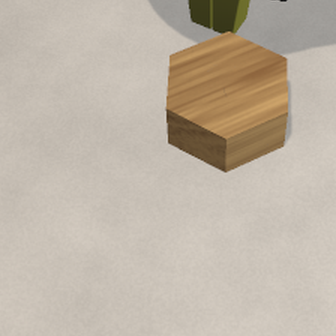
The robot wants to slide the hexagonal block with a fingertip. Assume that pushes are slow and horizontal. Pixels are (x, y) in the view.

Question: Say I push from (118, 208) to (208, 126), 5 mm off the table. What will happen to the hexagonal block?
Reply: It slides along with almost no turn.
